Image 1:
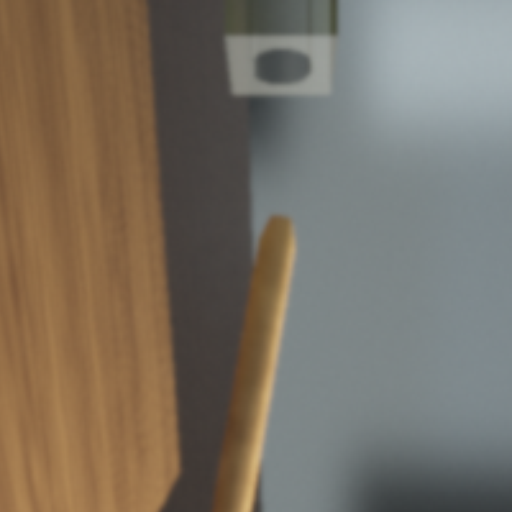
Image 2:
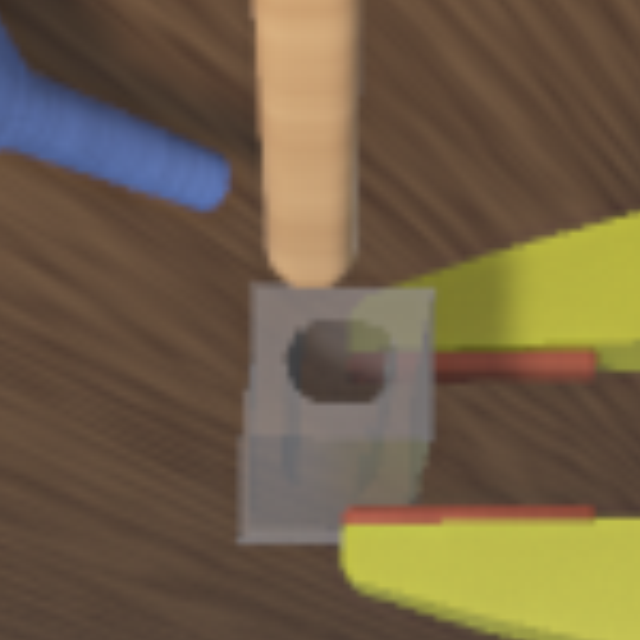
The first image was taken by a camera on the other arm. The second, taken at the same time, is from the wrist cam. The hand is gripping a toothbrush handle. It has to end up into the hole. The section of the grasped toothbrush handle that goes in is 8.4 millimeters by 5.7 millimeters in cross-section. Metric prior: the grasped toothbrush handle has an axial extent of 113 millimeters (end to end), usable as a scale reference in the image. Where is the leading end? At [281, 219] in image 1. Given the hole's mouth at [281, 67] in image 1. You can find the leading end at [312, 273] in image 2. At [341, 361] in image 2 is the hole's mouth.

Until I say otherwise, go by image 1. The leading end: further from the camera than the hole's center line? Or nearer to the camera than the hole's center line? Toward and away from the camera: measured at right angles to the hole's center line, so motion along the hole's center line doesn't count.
Further

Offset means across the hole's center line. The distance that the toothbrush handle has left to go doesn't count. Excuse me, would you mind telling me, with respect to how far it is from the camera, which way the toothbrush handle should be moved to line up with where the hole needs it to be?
Nearer the camera

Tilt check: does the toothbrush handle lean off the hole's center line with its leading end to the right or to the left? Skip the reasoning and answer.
Right

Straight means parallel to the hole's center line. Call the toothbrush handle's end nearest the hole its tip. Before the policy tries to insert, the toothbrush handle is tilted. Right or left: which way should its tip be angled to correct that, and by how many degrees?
Left, 9.5 degrees

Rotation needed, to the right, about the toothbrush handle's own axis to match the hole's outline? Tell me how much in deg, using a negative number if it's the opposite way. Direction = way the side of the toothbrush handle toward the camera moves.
0.0

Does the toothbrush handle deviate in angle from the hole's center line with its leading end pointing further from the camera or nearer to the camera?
Nearer

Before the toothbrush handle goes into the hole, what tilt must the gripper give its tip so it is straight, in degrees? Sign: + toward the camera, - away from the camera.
-2.2°
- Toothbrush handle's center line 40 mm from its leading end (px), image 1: [238, 469]
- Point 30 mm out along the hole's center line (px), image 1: [281, 253]
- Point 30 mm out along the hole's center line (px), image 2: [354, 247]
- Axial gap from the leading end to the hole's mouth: 23.5 mm
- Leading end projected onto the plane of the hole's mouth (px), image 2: [307, 360]
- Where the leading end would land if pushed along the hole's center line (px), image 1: [281, 78]

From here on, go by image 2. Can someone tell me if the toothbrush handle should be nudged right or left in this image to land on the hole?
It should be nudged right.

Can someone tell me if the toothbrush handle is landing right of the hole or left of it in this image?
It's landing left of it.

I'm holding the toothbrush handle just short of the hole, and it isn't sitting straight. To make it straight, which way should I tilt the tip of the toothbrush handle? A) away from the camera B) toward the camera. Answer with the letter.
A

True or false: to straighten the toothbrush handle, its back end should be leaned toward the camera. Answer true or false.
true
